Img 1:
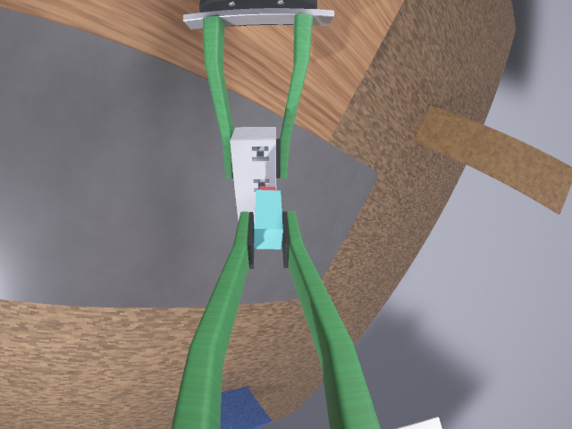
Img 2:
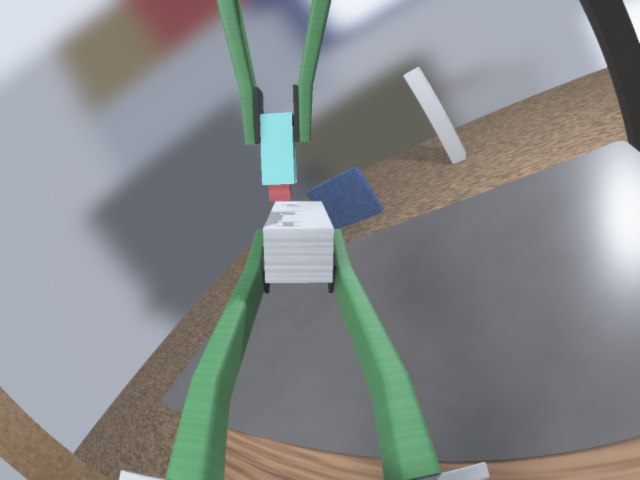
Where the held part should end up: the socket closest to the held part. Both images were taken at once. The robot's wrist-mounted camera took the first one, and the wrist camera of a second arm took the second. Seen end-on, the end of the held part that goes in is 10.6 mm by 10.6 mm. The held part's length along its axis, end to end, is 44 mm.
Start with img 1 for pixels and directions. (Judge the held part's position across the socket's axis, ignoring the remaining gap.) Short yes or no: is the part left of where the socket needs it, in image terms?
No
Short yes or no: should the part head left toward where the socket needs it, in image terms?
Yes
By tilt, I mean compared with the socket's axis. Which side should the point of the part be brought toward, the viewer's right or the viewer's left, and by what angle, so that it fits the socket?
The viewer's right, 3°
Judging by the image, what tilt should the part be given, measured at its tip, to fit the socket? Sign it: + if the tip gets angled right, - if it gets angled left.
3°
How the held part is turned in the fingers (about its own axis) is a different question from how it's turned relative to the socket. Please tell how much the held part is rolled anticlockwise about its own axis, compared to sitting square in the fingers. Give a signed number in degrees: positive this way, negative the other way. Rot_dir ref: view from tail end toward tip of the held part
-3
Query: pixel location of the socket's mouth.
(261, 186)
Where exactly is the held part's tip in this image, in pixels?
(267, 192)
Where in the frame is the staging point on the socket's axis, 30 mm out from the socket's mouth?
(258, 211)
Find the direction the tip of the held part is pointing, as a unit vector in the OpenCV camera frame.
[-0.05, -0.66, 0.75]
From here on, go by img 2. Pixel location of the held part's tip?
(281, 199)
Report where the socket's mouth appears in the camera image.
(290, 212)
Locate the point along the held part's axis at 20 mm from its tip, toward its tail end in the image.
(279, 161)
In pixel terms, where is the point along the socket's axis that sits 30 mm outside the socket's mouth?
(289, 155)
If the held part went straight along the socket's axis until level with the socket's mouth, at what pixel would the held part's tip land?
(281, 212)
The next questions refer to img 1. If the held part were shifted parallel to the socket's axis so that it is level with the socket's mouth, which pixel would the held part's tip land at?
(268, 187)
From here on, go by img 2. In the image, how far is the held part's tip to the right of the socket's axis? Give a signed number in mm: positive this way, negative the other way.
-5
